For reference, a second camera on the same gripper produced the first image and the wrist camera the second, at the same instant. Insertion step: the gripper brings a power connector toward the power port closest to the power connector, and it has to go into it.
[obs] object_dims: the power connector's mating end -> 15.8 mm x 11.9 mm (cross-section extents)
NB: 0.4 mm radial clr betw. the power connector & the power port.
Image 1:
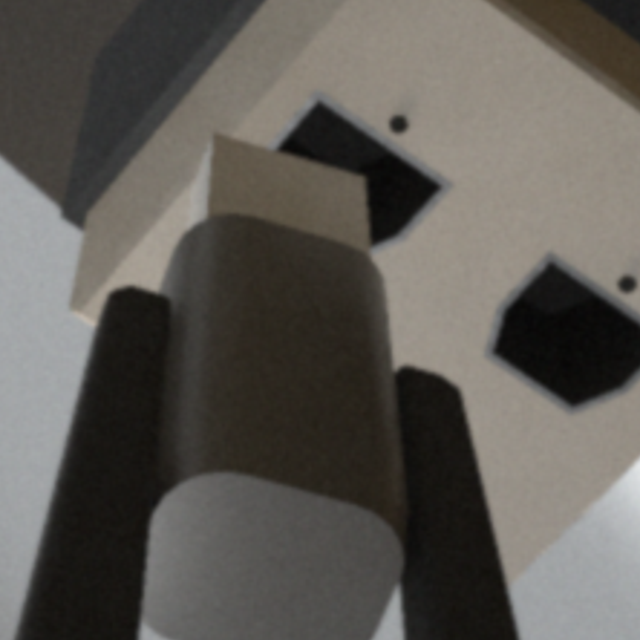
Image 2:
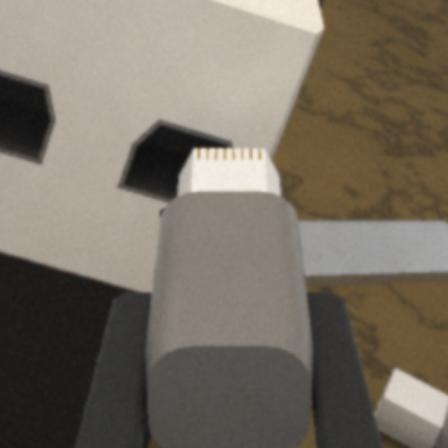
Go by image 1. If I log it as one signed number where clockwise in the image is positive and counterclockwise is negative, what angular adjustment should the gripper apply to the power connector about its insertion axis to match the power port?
19°

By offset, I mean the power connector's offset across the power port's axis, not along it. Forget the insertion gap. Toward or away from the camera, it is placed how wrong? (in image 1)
Too much toward the camera

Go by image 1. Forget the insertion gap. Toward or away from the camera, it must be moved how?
Away from the camera

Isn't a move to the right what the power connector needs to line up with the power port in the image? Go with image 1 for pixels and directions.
Yes

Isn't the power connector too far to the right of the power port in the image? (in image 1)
No
